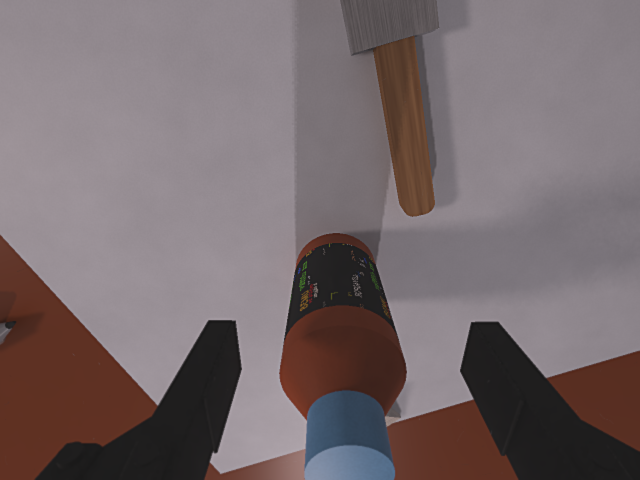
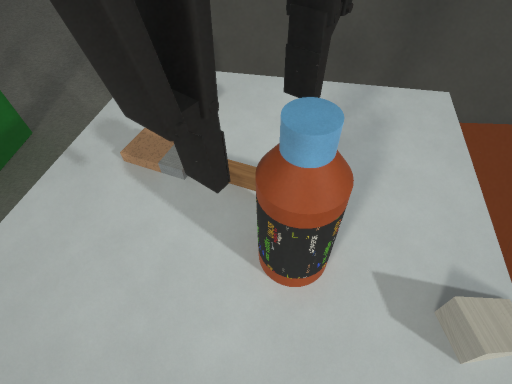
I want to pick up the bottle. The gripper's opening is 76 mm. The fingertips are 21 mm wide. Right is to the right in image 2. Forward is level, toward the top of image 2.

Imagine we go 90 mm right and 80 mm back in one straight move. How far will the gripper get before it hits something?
All the way
